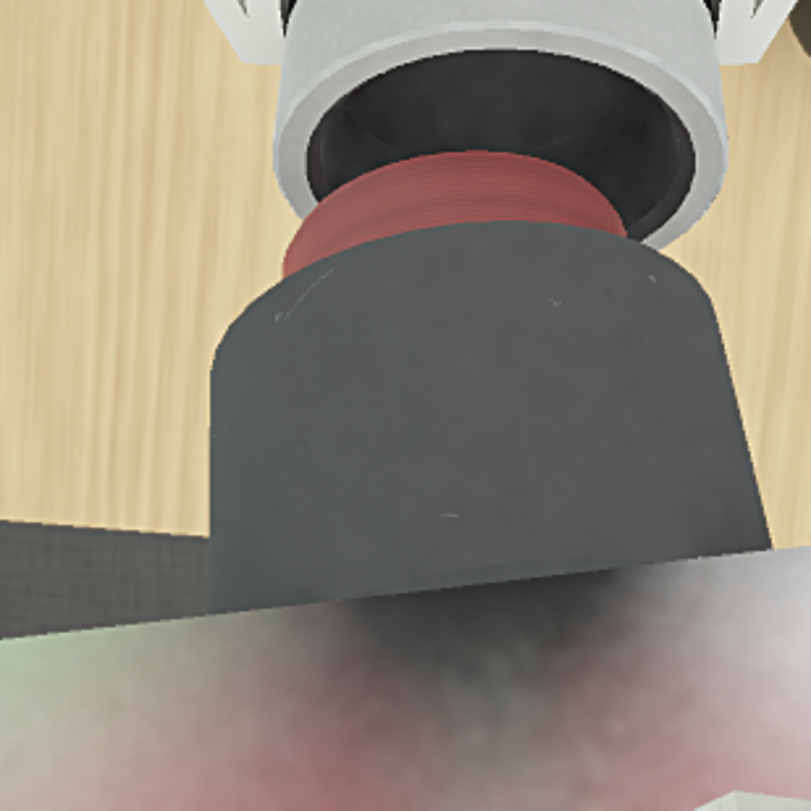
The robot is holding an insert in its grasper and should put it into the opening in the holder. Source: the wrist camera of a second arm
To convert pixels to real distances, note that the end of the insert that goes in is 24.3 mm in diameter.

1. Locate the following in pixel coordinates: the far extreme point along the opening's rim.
[497, 270]
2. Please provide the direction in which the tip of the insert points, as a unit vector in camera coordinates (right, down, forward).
[-0.11, -0.73, 0.67]
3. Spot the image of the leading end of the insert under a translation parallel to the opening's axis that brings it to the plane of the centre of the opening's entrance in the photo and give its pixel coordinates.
[455, 194]
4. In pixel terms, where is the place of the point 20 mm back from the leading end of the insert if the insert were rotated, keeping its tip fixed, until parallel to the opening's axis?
[448, 526]
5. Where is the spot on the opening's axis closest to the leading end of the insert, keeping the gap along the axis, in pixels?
[500, 231]
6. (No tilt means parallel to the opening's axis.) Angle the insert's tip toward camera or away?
toward
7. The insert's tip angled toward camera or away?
away
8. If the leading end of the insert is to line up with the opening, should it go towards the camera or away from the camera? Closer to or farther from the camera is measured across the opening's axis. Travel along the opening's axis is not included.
Towards
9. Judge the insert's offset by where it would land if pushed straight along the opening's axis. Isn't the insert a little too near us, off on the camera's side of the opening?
No
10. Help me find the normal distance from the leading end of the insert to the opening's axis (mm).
4.2
